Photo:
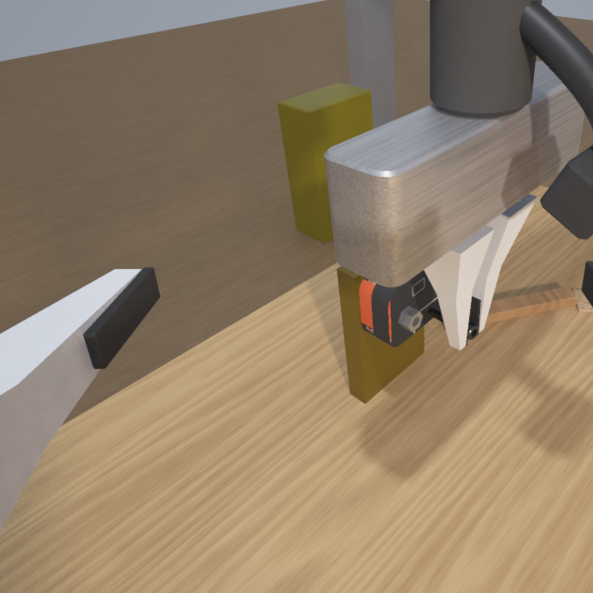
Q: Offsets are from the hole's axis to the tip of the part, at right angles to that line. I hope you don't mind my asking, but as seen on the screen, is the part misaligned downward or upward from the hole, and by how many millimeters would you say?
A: Upward, 10.1 mm
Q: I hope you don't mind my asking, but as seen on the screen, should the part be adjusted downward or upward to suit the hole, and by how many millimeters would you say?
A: Downward, 10.1 mm
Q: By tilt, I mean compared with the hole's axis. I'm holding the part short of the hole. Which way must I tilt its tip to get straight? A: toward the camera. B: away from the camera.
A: A
